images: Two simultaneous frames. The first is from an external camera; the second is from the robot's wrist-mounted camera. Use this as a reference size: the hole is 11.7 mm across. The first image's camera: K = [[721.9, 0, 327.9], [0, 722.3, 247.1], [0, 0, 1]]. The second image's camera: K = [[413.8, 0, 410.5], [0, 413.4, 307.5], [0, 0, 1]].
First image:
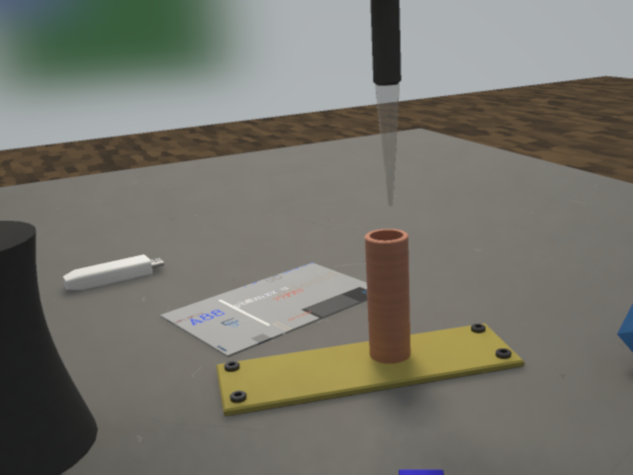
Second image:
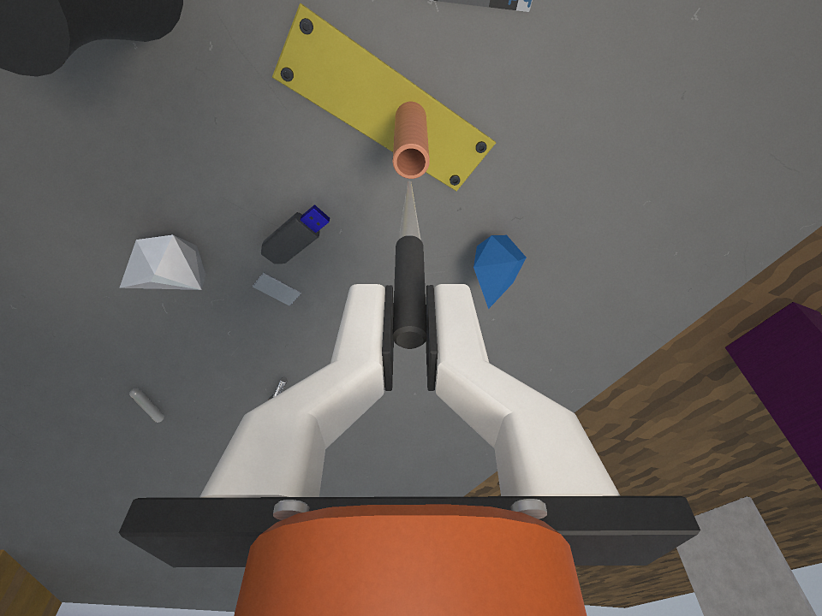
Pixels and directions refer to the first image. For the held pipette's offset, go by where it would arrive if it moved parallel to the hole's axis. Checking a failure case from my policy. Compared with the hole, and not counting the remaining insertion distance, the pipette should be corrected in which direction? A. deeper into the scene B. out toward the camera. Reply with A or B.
A
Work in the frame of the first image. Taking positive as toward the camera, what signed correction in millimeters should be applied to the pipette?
-2.4 mm
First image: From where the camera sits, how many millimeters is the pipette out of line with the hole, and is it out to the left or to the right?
1.8 mm, to the right
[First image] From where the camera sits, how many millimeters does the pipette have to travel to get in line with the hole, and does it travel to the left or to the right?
1.8 mm, to the left
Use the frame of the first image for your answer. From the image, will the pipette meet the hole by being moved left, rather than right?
Yes
